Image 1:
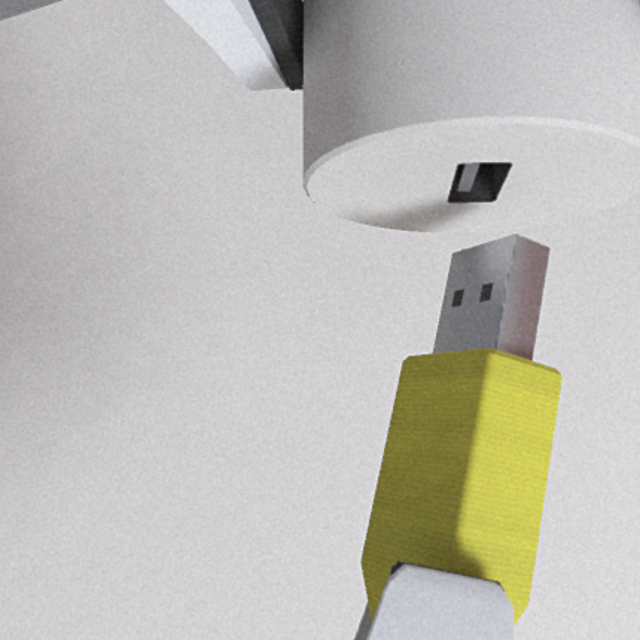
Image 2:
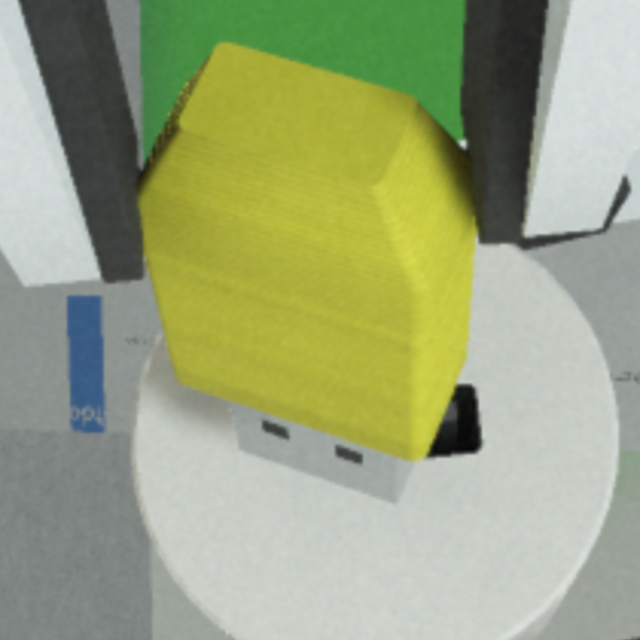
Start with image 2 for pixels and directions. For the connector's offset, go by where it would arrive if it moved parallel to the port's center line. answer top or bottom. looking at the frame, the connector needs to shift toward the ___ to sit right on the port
top

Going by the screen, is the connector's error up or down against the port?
The error is down on the screen.

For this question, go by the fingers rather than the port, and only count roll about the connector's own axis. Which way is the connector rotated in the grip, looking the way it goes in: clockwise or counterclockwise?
clockwise

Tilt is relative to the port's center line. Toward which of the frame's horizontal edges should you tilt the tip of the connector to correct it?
Toward the top edge

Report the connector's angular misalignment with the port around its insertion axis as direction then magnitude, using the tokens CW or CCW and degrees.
CW 26.6

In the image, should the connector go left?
No

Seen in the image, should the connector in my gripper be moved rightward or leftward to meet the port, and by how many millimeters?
Rightward, 4 mm
